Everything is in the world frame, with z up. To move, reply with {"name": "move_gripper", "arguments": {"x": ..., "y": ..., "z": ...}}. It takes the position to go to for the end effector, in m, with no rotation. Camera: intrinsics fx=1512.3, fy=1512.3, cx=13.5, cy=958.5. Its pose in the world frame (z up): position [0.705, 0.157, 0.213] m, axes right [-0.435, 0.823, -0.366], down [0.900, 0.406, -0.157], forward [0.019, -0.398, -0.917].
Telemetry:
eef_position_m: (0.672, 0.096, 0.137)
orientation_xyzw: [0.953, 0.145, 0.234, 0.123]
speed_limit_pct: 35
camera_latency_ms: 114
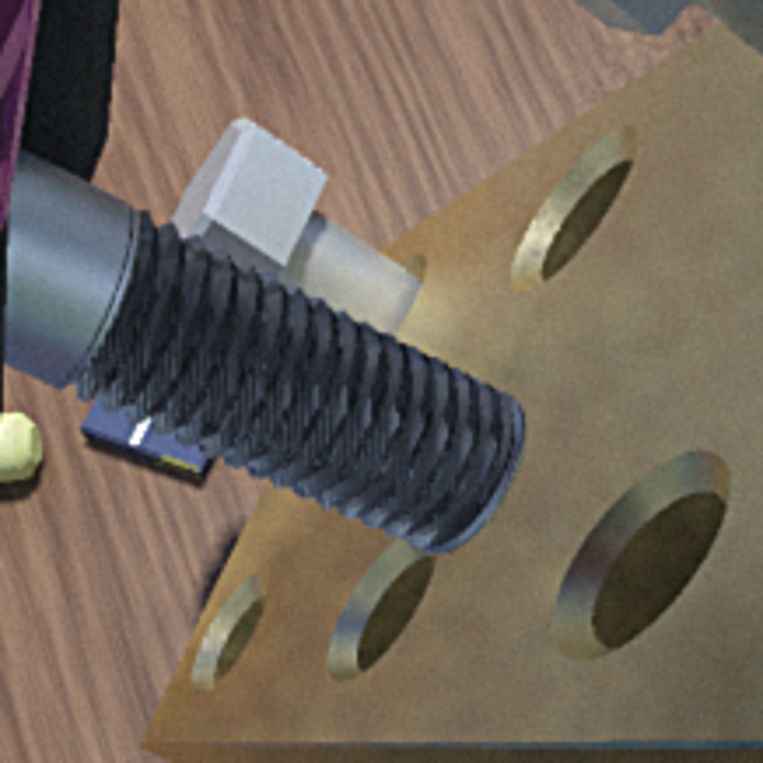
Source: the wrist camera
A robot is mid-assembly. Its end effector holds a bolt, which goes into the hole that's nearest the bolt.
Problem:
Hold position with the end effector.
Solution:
{"name": "move_gripper", "arguments": {"x": 0.672, "y": 0.096, "z": 0.137}}

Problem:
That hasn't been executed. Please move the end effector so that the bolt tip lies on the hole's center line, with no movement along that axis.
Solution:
{"name": "move_gripper", "arguments": {"x": 0.672, "y": 0.099, "z": 0.140}}

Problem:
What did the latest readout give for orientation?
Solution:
[0.953, 0.145, 0.234, 0.123]
